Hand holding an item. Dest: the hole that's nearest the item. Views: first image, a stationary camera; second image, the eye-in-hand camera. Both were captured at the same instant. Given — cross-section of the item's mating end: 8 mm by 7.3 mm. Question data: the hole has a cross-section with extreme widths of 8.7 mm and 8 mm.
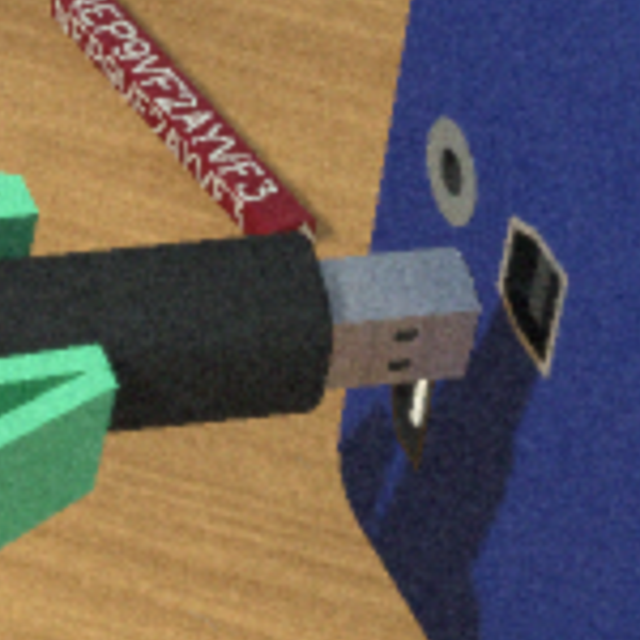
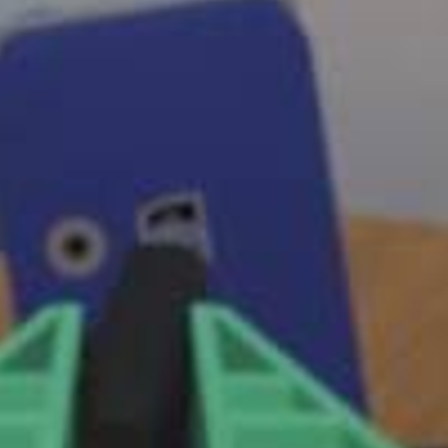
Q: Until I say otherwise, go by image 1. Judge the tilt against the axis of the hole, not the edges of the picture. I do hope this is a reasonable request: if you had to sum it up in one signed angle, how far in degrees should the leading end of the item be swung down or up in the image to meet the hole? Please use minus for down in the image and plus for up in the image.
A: +5.2°
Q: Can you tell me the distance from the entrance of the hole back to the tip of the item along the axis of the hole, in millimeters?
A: 5.8 mm
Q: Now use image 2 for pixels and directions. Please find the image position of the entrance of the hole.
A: [173, 231]
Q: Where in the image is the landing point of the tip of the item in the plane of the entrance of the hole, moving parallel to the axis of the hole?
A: [175, 232]
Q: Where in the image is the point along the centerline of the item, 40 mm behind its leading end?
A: [132, 402]
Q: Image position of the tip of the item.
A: [176, 247]
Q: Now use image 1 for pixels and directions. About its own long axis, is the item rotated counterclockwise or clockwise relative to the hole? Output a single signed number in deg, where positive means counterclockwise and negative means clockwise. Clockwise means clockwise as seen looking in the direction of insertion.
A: -9.1
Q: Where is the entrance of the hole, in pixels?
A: [531, 289]
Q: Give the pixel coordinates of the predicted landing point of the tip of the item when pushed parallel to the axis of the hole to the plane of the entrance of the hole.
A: [532, 292]
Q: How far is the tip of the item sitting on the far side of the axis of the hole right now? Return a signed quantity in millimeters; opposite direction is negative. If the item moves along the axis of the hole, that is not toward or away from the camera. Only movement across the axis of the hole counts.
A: -0.1
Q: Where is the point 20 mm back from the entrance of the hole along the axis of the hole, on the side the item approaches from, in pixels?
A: [292, 336]
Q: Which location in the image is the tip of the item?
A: [463, 306]
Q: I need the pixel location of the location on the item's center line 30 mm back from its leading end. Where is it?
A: [79, 344]
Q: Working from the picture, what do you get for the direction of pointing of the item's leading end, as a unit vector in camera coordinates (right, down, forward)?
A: [0.98, -0.11, 0.17]
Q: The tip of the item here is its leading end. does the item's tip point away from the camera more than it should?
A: no
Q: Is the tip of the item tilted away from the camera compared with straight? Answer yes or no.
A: no
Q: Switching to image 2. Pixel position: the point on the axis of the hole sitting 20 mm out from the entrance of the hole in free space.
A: [178, 287]
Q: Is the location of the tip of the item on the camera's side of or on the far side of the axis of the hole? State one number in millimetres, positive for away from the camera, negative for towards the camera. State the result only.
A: 0.1
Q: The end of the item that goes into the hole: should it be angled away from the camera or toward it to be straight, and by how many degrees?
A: Away from the camera, 2.5°
